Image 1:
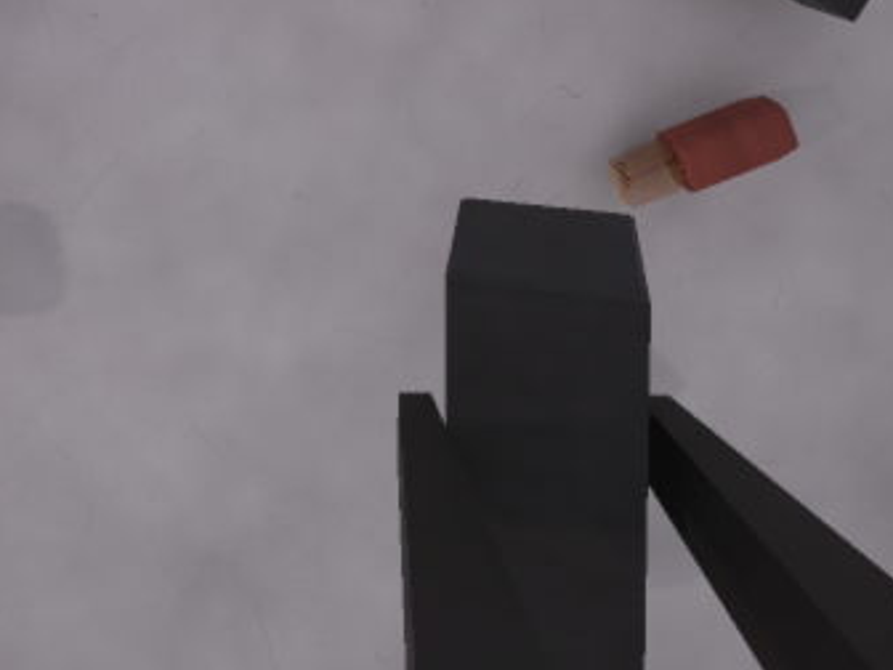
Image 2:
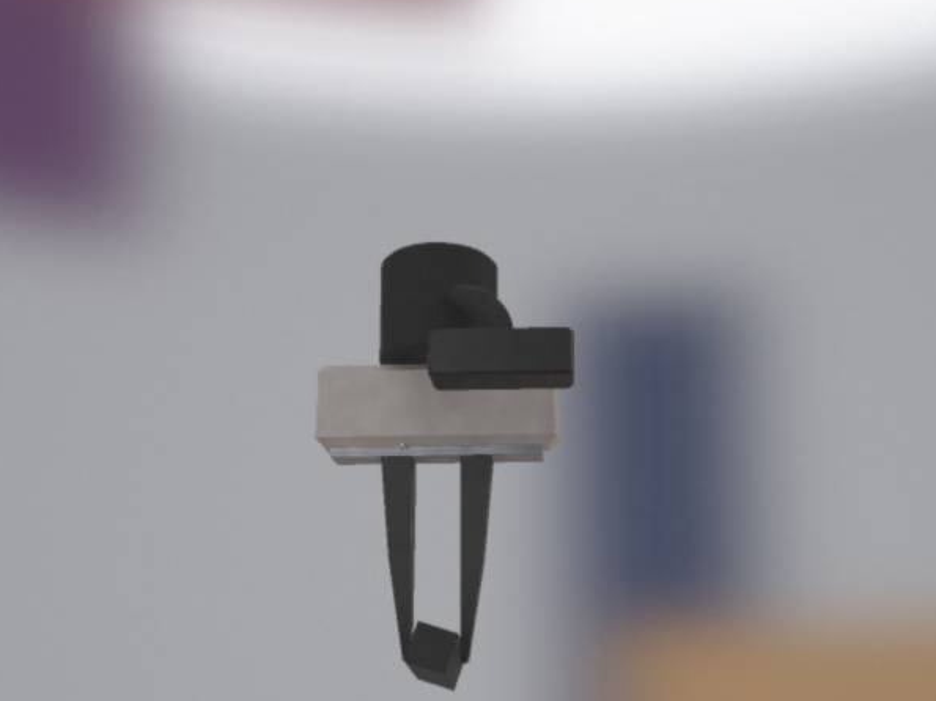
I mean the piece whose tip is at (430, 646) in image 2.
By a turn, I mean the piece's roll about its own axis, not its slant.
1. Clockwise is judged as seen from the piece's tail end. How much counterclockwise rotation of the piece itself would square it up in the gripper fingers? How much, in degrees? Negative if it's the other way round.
-18

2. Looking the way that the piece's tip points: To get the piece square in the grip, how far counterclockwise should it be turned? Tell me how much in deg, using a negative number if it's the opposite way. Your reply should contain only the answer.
-18
